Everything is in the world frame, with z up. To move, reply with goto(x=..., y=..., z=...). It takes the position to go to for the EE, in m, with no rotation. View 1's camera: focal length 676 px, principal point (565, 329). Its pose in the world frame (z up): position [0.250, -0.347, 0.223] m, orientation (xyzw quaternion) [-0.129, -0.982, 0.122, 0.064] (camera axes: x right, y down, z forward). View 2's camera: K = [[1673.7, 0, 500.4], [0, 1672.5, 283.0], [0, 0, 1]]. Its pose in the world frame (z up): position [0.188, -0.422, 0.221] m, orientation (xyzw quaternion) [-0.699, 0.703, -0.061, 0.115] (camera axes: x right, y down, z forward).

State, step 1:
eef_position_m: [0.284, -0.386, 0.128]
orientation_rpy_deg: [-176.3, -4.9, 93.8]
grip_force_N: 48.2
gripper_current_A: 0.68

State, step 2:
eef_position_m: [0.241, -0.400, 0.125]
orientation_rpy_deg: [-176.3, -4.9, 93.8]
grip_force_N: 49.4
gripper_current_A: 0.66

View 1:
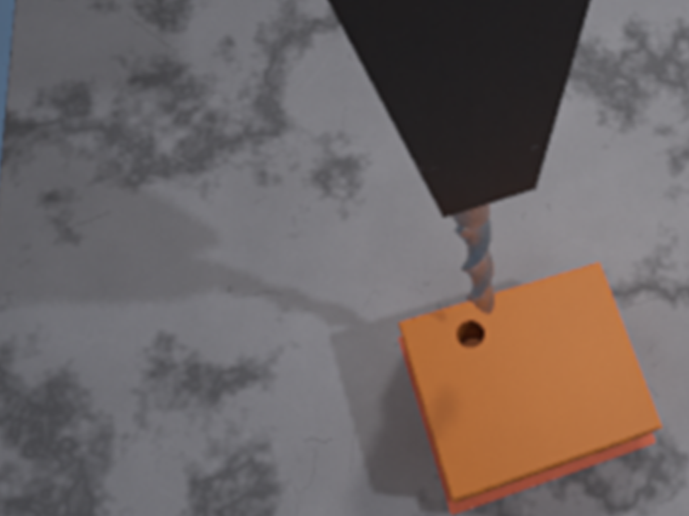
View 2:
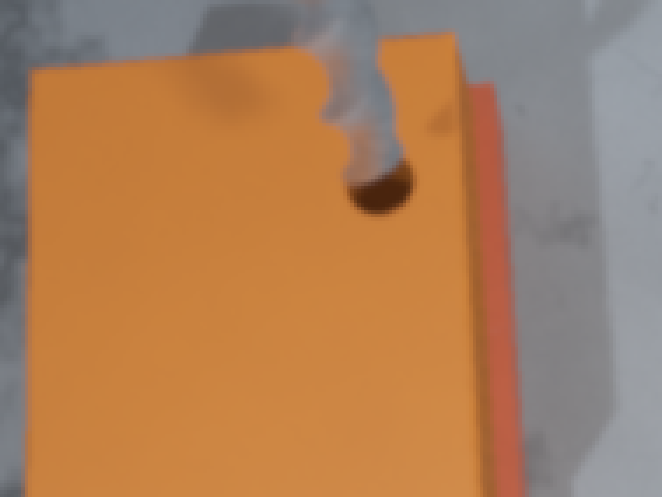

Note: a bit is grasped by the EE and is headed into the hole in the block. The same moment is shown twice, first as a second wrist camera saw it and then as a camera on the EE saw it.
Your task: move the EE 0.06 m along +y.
goto(x=0.241, y=-0.340, z=0.125)

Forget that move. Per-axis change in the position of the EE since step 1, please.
[-0.043, -0.014, -0.003]

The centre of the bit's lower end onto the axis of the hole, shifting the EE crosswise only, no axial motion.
goto(x=0.245, y=-0.398, z=0.125)
